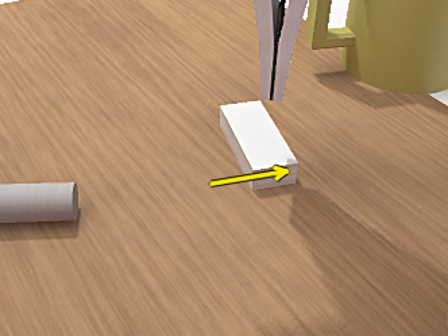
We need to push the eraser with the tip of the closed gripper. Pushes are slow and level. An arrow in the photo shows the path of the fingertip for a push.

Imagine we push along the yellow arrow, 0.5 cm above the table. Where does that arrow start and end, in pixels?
From (211, 183) to (286, 171)

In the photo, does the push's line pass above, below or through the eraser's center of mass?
Below it

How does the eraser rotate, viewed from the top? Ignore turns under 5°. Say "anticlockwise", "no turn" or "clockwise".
anticlockwise
